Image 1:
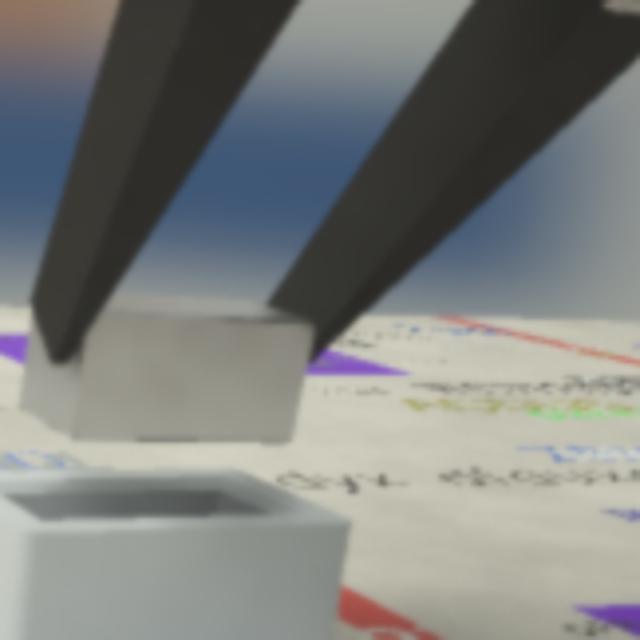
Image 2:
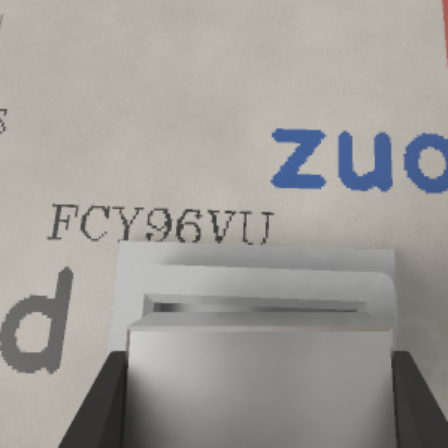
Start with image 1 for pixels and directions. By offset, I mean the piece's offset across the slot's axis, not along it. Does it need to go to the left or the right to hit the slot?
left

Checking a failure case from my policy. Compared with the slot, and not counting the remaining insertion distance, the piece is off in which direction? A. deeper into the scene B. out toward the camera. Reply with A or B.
A

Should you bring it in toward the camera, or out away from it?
In toward the camera

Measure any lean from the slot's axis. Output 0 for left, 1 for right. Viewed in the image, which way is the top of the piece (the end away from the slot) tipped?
1

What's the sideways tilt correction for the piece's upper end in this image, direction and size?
Left, 3°

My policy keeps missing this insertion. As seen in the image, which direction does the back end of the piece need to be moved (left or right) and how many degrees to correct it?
Left, 3 degrees
